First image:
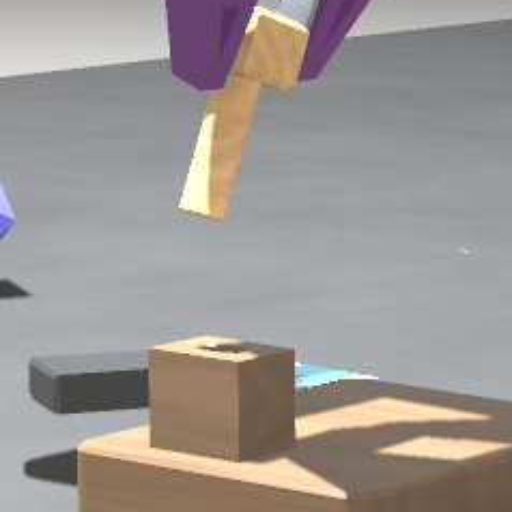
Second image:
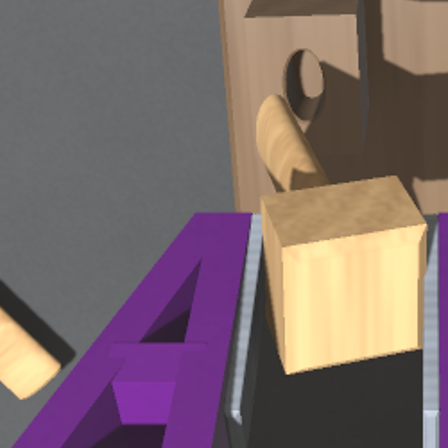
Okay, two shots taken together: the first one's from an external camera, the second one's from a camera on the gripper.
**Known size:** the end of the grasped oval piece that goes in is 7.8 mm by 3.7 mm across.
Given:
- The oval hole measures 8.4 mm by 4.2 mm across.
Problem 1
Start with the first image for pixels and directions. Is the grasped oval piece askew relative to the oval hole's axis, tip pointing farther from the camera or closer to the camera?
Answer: Closer
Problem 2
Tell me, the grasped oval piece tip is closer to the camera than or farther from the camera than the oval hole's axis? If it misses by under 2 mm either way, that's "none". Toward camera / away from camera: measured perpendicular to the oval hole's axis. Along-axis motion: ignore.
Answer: none
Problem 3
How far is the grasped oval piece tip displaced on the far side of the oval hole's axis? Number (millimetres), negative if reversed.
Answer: 1.2
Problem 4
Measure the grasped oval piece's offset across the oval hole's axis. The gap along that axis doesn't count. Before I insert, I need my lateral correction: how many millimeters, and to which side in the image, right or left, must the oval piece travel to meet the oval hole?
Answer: 2.8 mm, right
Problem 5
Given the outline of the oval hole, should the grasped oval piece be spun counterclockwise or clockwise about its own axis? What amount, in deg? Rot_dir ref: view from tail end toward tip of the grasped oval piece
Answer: Counterclockwise, 2°
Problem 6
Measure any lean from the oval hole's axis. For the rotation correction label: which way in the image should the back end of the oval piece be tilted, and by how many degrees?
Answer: Left, 15°
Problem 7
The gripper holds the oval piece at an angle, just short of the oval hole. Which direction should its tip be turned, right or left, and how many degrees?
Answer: Right, 15 degrees
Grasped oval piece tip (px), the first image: (200, 216)
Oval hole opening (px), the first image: (221, 348)
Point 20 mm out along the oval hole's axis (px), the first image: (220, 209)
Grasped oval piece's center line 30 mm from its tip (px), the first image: (257, 13)
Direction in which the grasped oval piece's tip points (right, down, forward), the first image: [-0.25, 0.97, -0.05]
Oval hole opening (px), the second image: (304, 86)
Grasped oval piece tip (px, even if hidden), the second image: (274, 129)
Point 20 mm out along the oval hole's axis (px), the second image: (284, 161)
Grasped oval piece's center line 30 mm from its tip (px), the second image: (358, 304)
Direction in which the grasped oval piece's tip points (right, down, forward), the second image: [-0.32, -0.33, 0.89]
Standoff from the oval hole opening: 18.9 mm
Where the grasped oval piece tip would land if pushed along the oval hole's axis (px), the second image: (294, 62)
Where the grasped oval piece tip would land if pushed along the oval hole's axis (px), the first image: (202, 346)
